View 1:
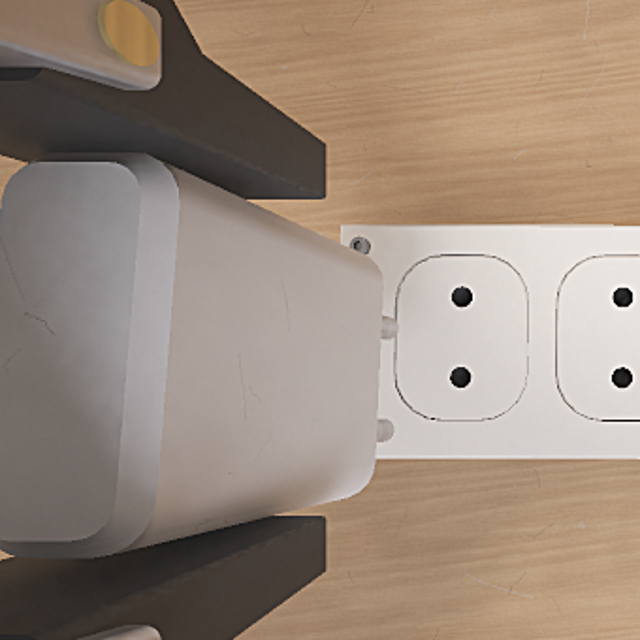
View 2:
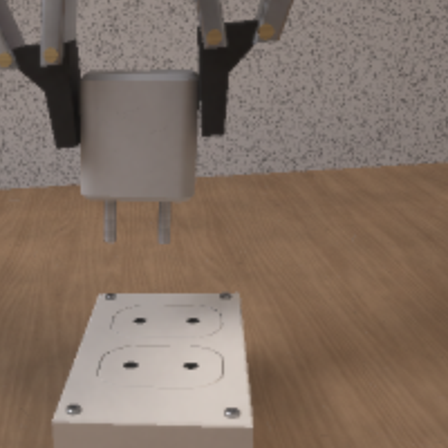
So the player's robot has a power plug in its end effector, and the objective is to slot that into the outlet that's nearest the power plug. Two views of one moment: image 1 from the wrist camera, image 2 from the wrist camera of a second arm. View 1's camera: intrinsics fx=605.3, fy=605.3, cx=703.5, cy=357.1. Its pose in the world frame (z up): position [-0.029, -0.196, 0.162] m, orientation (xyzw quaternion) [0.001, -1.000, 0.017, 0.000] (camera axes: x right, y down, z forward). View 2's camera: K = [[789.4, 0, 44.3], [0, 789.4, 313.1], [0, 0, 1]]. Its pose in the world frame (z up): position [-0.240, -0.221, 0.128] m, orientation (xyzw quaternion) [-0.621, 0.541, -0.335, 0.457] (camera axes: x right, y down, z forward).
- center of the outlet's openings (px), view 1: (461, 337)
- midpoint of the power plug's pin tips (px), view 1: (386, 379)
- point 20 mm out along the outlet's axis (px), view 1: (421, 330)
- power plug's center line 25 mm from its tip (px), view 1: (297, 370)
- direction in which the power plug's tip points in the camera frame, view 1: [0.00, 0.09, 1.00]
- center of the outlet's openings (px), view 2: (166, 320)
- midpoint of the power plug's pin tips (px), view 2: (136, 242)
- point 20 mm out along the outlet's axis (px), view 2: (165, 268)
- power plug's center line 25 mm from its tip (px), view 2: (138, 172)
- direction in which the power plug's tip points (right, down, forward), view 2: [0.02, 0.93, 0.37]
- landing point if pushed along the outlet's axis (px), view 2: (139, 318)
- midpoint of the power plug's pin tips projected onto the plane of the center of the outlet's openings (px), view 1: (451, 378)
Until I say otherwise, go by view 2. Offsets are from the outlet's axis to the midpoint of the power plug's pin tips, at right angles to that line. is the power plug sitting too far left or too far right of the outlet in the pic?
too far left
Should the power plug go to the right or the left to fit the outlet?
It should go to the right.
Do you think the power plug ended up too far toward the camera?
No
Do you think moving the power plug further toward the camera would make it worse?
No
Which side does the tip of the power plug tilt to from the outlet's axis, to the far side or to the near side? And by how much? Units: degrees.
0.3 degrees to the far side
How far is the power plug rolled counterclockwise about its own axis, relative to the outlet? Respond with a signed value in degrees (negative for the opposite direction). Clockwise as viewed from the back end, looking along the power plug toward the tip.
0.2
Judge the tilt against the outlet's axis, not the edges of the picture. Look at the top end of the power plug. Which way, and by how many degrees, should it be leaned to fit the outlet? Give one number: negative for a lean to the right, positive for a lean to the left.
+3.1°
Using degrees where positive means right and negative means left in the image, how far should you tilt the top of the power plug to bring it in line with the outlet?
-3.1°
